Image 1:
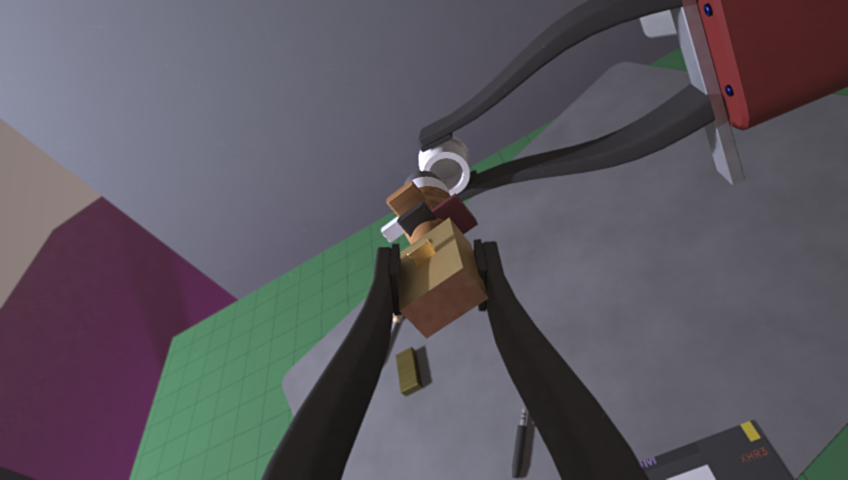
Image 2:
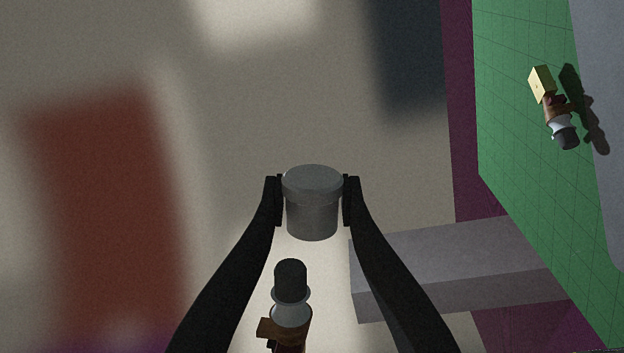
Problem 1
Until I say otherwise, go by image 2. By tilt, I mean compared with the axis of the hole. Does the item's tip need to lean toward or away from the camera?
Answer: It needs to lean toward the camera.

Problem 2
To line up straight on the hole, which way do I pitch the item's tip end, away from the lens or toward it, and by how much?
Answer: Toward the lens, 4°

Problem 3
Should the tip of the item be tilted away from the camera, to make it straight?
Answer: No

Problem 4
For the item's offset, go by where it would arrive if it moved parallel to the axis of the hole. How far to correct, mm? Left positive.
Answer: -9.6 mm

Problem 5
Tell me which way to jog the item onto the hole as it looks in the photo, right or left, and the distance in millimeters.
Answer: Right, 9.6 millimeters

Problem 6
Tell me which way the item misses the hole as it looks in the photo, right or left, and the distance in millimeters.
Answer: Left, 9.6 millimeters

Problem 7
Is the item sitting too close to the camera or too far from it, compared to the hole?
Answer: Too far
